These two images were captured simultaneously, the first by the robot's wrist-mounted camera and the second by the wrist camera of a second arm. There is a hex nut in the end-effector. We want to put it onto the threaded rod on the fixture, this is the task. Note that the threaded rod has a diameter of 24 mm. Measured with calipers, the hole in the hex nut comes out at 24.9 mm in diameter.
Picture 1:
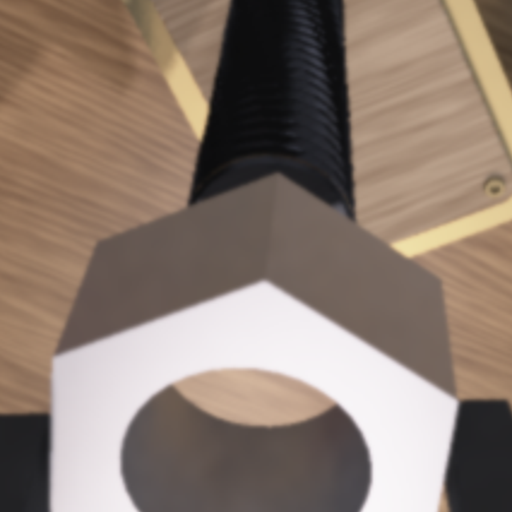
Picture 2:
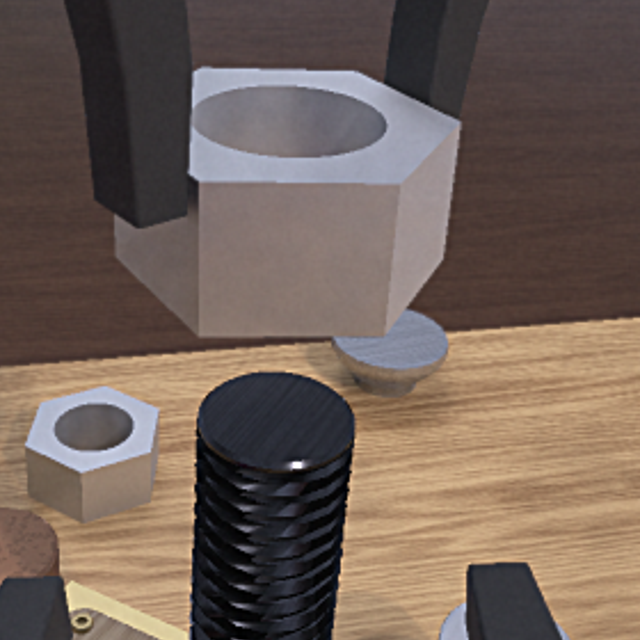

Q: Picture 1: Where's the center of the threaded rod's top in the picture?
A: (269, 233)
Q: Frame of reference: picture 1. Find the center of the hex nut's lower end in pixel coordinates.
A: (260, 340)
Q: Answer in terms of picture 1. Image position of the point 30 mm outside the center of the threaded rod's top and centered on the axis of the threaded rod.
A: (258, 380)
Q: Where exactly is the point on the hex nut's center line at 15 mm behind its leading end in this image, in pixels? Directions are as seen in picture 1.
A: (250, 431)
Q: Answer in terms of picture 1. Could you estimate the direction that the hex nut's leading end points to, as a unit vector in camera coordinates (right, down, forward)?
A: [0.05, -0.38, 0.92]
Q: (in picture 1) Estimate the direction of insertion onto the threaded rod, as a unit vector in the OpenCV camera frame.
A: [0.02, -0.39, 0.92]
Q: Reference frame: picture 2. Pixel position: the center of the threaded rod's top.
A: (277, 414)
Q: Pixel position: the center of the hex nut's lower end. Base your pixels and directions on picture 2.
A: (281, 260)
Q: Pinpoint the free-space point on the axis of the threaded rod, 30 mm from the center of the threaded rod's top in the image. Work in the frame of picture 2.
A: (290, 230)
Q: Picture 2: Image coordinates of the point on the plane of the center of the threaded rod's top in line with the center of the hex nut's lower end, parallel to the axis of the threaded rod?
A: (271, 409)
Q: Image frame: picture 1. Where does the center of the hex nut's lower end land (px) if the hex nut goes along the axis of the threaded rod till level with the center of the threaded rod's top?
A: (269, 224)
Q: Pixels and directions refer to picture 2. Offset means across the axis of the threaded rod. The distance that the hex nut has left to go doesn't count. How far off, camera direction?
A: 1.1 mm too far from the camera.
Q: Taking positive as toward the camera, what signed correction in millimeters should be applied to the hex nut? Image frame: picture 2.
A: +1.1 mm
